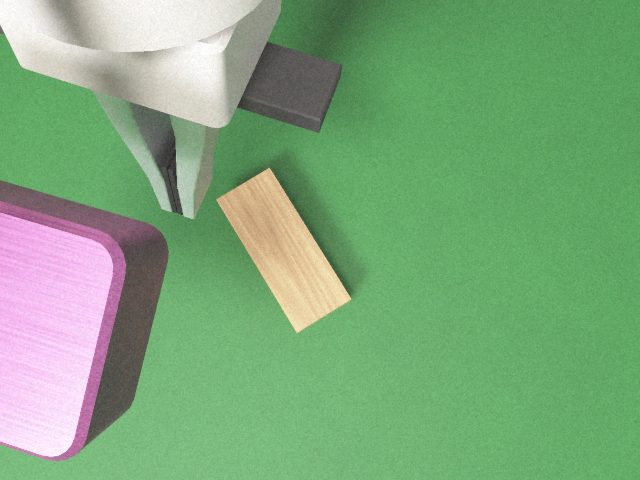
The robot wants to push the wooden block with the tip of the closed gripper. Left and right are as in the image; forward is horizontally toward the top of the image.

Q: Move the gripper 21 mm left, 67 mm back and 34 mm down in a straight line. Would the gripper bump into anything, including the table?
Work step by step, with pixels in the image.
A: Path of the gripper's tip: (187, 193) to (148, 372)
Height above the table: 64 mm to 30 mm
Nothing is in the way.
Answer: No.
